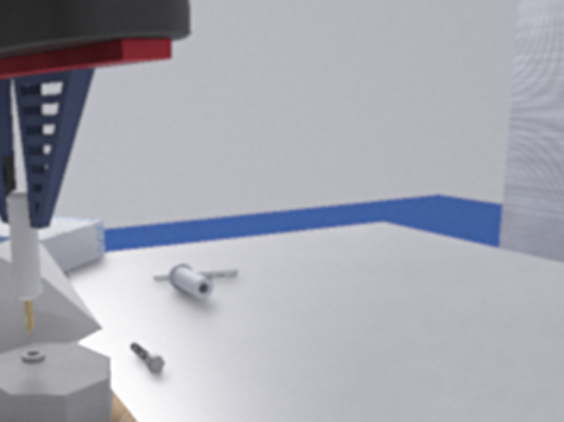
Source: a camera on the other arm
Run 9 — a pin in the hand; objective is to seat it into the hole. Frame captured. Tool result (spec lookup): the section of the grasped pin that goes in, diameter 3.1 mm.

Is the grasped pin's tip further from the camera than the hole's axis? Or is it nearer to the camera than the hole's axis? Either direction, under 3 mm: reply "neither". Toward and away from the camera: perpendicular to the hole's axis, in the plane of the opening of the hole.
neither

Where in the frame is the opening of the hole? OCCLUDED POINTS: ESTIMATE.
(33, 353)

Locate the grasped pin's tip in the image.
(30, 335)

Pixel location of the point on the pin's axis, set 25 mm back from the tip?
(26, 271)

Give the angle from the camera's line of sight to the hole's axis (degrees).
68

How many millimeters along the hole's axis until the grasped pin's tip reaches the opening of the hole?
7 mm

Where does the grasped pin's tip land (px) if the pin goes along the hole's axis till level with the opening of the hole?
(31, 353)

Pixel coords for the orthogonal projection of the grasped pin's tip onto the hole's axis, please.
(31, 335)

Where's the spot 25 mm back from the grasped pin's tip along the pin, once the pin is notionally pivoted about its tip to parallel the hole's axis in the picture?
(26, 271)
